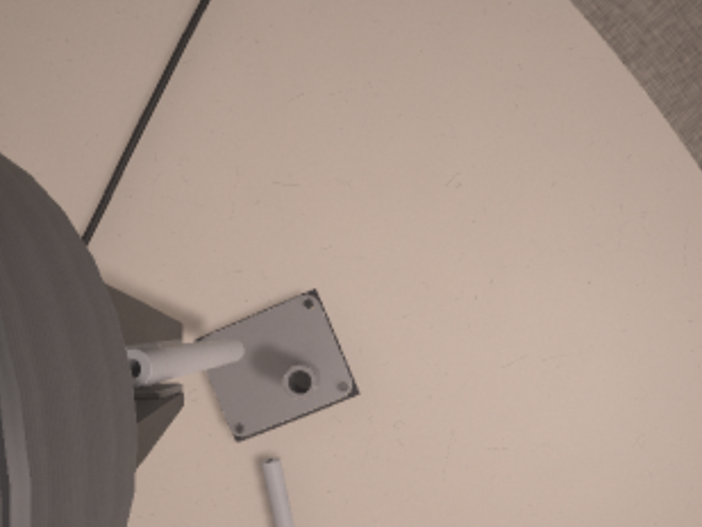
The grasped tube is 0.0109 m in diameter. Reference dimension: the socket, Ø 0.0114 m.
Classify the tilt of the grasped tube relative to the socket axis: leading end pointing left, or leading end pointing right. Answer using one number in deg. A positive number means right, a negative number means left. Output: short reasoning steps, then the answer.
Leading end at (232, 350)
50 mm back along its center line: (208, 355)
If it were straight, that would be at (208, 355)
The difference has a component of 0.0 px right
At about 2.44 px/mm, that's 0.0 / 2.44 = 0.0 mm
Its back end leans asin(0.0 / 50) = 0° that way
So: 0
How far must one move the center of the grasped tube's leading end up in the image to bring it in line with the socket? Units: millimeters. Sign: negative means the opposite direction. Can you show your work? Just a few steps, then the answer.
Leading end at (232, 350), socket at (299, 382)
Gap along the axis ≈ 3.2 mm
Pushed straight in, it lands at (234, 350)
Its miss has a component of 31.5 px up in the image
Scale that way ≈ 2.09 px/mm
Offset = 31.5 / 2.09 = 15.1 mm
So: -15.1
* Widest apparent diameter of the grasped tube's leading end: 23 px
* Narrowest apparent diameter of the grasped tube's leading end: 22 px
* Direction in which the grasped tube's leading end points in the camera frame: [0.16, 0.00, 0.99]
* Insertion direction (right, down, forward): [0.16, 0.00, 0.99]
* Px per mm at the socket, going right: 2.1
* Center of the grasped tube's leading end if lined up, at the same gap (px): (299, 382)
